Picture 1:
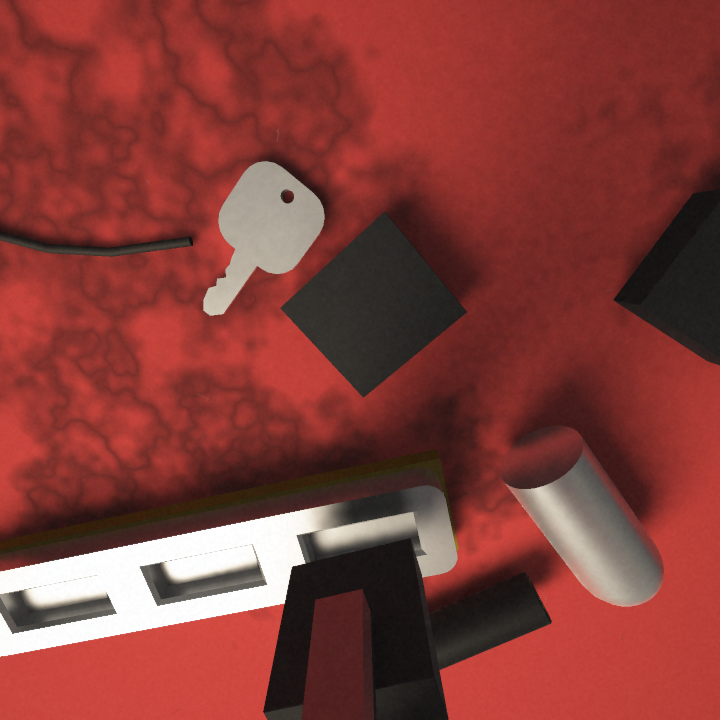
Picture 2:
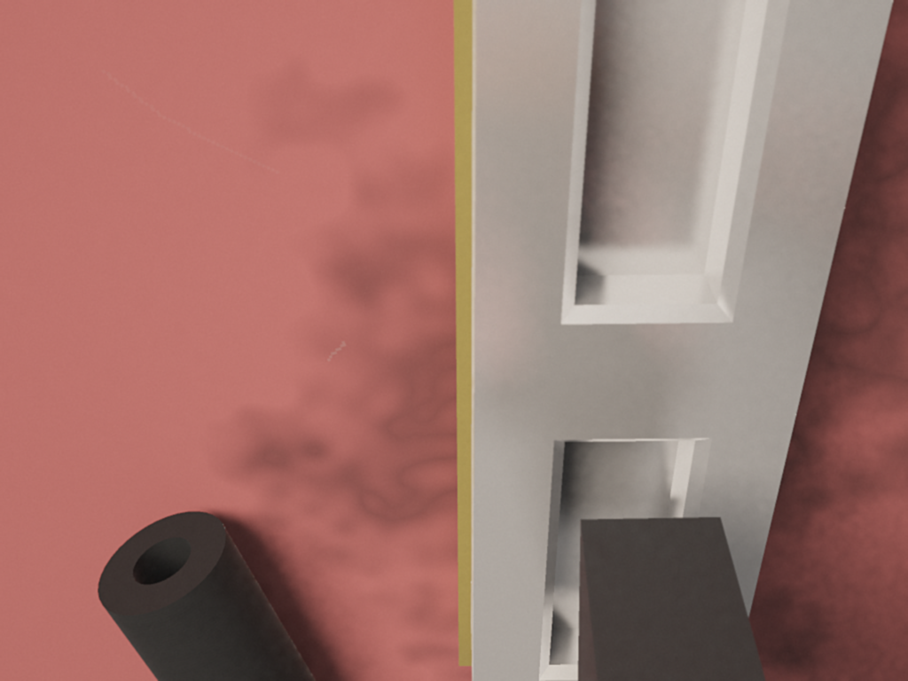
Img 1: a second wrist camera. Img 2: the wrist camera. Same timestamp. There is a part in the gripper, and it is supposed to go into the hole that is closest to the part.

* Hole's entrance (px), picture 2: x=617, y=570

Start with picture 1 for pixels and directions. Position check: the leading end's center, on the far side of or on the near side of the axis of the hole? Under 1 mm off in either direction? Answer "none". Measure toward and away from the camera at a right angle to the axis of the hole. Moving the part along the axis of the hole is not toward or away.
none

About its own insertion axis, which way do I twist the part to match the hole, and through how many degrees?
Clockwise, through 3 degrees.

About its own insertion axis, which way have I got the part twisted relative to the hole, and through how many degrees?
Counterclockwise, through 3 degrees.
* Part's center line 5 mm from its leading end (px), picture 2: x=647, y=679

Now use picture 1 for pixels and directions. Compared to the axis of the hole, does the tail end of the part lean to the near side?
No
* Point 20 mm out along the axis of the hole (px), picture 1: x=361, y=592
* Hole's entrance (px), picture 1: x=362, y=544
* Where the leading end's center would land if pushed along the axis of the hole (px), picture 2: x=624, y=562
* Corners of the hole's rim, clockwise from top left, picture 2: x=565, y=449, x=697, y=448, x=660, y=672, x=549, y=673

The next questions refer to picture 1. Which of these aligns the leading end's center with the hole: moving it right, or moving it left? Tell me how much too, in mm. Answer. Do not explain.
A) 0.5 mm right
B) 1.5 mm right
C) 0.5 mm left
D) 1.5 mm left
B

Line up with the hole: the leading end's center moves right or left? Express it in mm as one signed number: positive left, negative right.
-1.5
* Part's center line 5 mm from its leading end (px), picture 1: x=356, y=582
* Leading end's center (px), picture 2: x=641, y=641

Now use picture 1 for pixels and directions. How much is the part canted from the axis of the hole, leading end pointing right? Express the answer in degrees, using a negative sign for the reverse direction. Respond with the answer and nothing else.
-1
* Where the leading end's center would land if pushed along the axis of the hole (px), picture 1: x=357, y=543
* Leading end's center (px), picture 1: x=356, y=569
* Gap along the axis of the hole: 11.7 mm
